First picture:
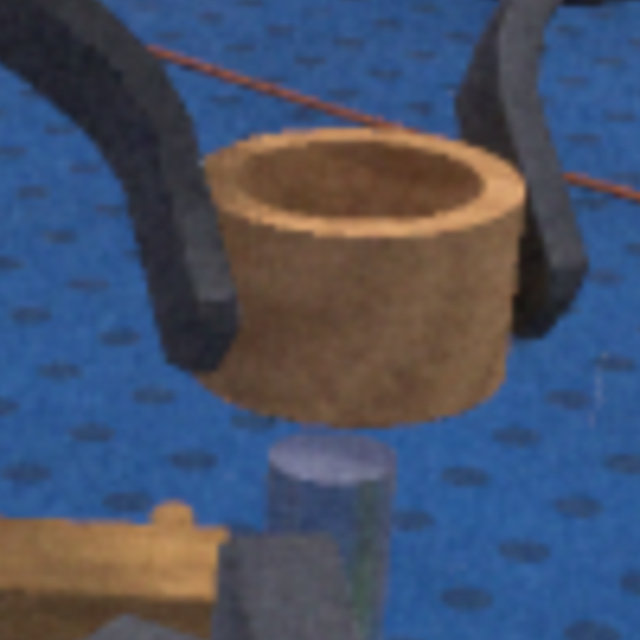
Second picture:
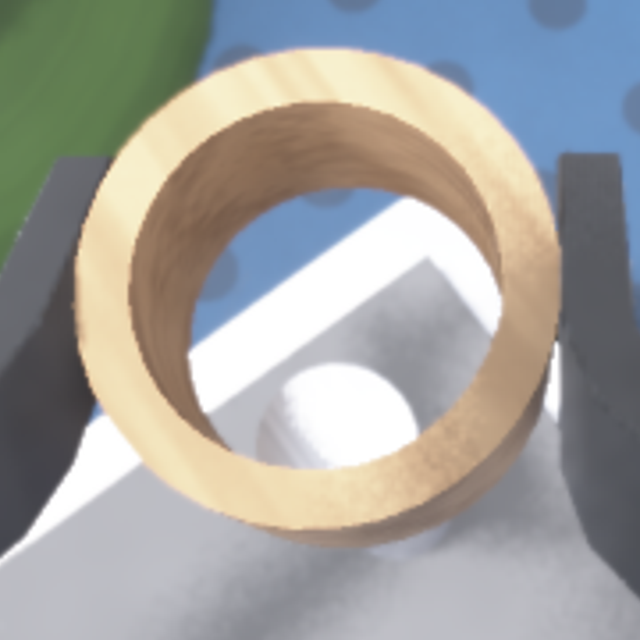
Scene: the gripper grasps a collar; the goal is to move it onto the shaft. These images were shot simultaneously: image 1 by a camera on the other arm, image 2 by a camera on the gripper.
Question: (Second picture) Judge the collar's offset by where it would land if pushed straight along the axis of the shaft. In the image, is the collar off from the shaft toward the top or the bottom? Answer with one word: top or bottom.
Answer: top

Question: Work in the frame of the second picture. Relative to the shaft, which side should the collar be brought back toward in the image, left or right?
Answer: Left

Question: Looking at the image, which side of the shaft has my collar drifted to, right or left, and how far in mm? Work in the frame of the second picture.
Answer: Right, 1.9 mm
